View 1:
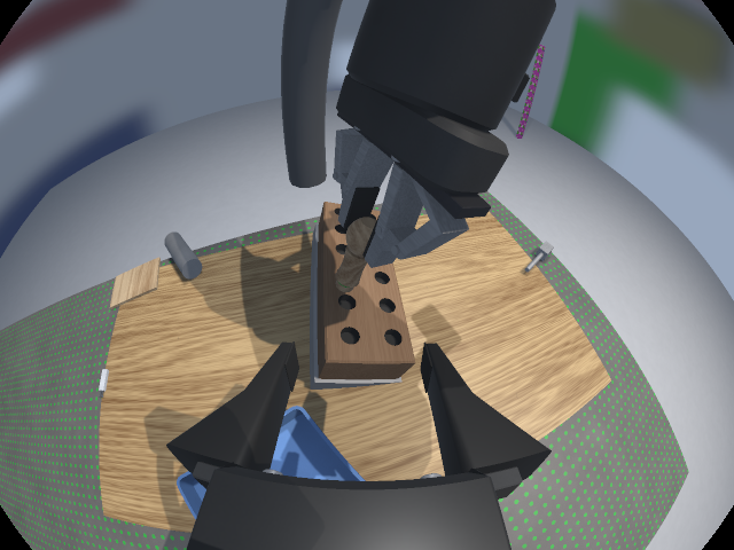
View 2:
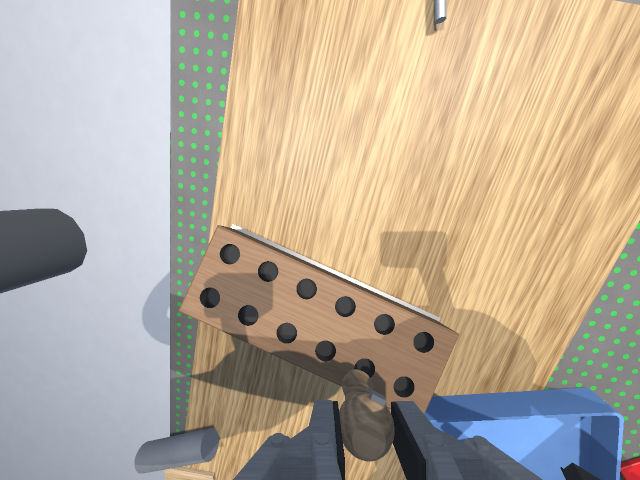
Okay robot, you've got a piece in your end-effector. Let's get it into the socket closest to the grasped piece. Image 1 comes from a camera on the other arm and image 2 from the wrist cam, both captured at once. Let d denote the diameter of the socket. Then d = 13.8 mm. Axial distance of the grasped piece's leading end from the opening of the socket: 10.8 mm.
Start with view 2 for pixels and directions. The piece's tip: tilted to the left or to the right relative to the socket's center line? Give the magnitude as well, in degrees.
1° right

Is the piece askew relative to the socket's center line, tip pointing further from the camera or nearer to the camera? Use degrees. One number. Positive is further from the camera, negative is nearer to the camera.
7

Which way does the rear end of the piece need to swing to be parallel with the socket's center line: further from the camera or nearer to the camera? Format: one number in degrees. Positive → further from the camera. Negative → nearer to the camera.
7

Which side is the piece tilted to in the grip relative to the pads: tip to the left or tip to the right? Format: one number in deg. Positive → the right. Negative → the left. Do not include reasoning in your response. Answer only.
3
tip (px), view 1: (344, 285)
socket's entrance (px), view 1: (347, 301)
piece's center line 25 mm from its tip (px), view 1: (355, 260)
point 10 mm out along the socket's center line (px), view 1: (350, 293)
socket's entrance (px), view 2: (364, 368)
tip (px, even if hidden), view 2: (355, 380)
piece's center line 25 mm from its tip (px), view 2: (360, 401)
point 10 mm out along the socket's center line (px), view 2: (367, 376)
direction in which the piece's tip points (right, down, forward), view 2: [0.07, 0.12, 0.99]
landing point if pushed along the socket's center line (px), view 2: (353, 371)
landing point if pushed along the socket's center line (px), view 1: (340, 294)

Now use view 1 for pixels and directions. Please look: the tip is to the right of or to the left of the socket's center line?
left

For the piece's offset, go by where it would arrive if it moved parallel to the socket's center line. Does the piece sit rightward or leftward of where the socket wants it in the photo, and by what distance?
Leftward, 6 mm
